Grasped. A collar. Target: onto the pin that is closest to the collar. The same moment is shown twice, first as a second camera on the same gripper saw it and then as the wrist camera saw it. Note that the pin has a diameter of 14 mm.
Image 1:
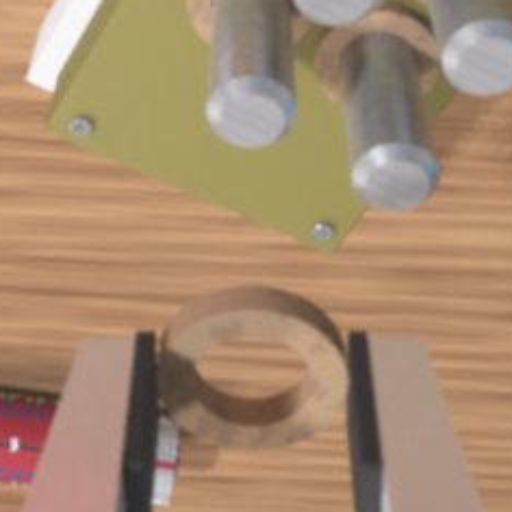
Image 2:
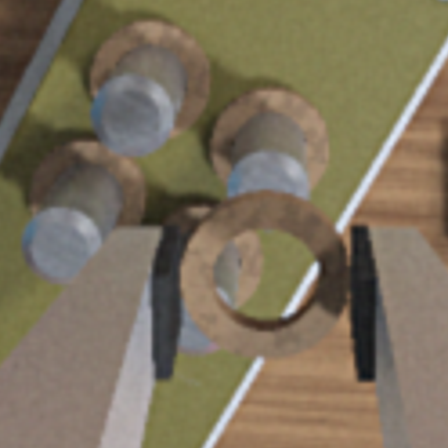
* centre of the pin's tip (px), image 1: [252, 120]
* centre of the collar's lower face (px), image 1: [252, 354]
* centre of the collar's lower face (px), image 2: [265, 269]
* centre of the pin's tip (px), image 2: [268, 194]
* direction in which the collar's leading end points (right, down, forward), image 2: [0.04, -0.29, 0.96]
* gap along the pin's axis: 44.2 mm
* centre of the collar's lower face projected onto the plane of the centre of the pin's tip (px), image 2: [269, 186]
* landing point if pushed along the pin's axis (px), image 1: [250, 127]
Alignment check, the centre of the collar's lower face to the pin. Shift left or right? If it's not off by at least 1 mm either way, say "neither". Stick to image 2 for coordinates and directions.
neither
